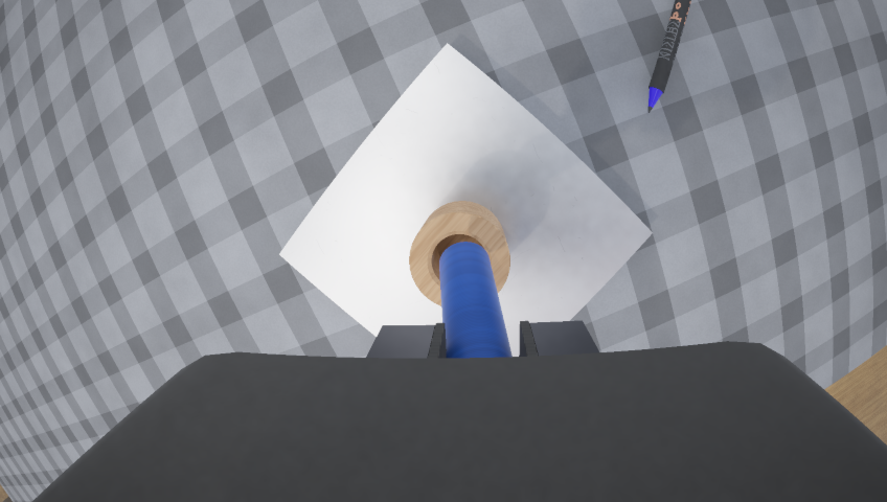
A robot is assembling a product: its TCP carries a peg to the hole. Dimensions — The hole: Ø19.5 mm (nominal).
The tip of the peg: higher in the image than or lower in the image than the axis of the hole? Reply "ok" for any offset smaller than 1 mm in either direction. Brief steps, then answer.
Tip at (464, 263), hole at (459, 262)
Gap along the axis ≈ 13.6 mm
Pushed straight in, it lands at (465, 253)
Its miss has a component of 9.7 px toward the top of the picture
Scale that way ≈ 2.83 px/mm
Offset = 9.7 / 2.83 = 3.4 mm
So: higher
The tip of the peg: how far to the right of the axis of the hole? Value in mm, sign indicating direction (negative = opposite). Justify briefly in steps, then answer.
Tip at (464, 263), hole at (459, 262)
Gap along the axis ≈ 13.6 mm
Pushed straight in, it lands at (465, 253)
Its miss has a component of 6.2 px to the right
Scale that way ≈ 2.93 px/mm
Offset = 6.2 / 2.93 = 2.1 mm
So: 2.1
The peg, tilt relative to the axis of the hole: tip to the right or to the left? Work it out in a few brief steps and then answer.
Tip at (464, 263)
30 mm back along its center line: (473, 326)
If it were straight, that would be at (461, 296)
The difference has a component of 13.2 px to the right
At about 4.01 px/mm, that's 13.2 / 4.01 = 3.3 mm
Its rear end leans asin(3.3 / 30) = 6° that way, so its tip points to the left
So: left
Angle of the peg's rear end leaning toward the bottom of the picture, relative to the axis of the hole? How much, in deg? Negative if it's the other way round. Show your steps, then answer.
Tip at (464, 263)
30 mm back along its center line: (473, 326)
If it were straight, that would be at (461, 296)
The difference has a component of 31.9 px toward the bottom of the picture
At about 3.71 px/mm, that's 31.9 / 3.71 = 8.6 mm
Its rear end leans asin(8.6 / 30) = 17° that way, so its tip points toward the top of the picture
So: 17
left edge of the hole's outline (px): (431, 262)
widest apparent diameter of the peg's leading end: 51 px
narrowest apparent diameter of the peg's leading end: 42 px
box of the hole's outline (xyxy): [431, 234, 487, 289]
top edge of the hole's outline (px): (459, 234)
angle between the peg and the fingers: 18°
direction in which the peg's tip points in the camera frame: [-0.04, -0.51, 0.86]
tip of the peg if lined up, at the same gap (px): (457, 274)
